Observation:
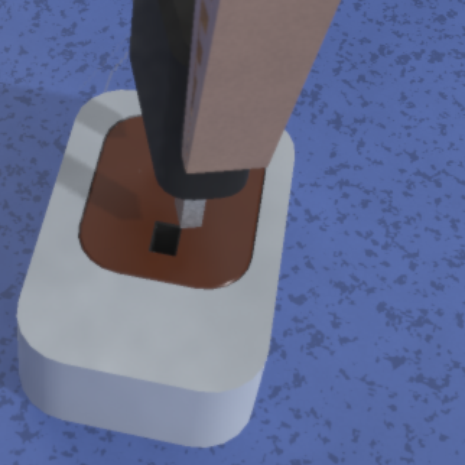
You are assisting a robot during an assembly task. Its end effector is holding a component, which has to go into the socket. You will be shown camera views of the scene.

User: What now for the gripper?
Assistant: Roll the component 19.6 degrees clockwise, as seen from its upper end. Then push it straight in.
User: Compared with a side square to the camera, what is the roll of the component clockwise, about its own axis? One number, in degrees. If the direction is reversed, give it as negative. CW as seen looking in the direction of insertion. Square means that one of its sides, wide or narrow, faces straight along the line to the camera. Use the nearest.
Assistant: -16.0
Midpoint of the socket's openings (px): (174, 195)
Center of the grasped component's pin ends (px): (177, 172)
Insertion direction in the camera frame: [-0.02, 0.65, 0.76]
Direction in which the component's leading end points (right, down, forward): [-0.03, 0.65, 0.76]
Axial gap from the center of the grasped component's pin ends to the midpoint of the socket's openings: 7 mm
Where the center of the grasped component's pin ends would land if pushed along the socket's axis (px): (174, 195)
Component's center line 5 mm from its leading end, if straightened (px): (179, 155)
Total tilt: 0.4 degrees
